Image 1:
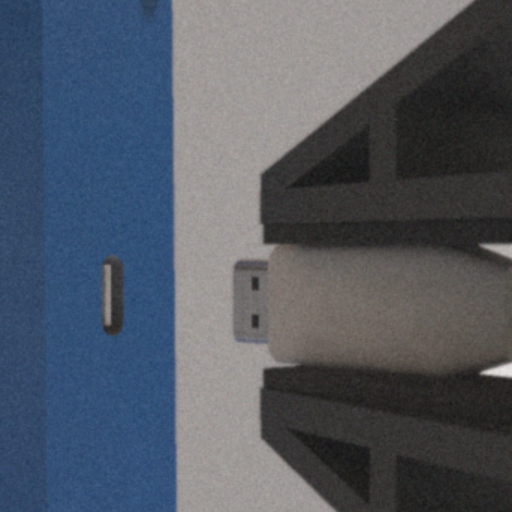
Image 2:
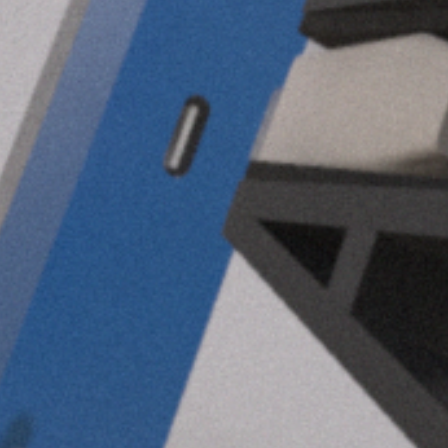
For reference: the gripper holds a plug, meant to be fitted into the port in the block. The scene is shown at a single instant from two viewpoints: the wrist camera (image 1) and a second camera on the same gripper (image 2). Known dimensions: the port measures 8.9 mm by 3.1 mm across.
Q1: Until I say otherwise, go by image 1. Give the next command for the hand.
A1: It's lined up and straight, so guide it straight in.
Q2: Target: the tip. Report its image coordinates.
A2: (240, 301)
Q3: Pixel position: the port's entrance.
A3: (112, 295)
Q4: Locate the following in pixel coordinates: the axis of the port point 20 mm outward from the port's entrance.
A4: (241, 300)
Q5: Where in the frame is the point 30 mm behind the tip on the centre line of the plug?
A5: (496, 311)
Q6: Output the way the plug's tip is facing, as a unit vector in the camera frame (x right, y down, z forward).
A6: [-0.70, 0.00, 0.71]
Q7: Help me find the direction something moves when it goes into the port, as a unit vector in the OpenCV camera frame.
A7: [-0.70, 0.00, 0.71]
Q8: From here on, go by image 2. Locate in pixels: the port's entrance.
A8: (187, 136)
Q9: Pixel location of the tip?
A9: (272, 129)
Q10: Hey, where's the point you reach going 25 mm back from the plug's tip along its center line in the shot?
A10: (420, 117)
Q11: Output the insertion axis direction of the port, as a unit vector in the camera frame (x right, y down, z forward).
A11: [-0.42, 0.08, 0.91]
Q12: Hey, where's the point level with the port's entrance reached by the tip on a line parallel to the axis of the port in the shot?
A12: (186, 135)
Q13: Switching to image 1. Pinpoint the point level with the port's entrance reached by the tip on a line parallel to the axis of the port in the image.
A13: (112, 295)
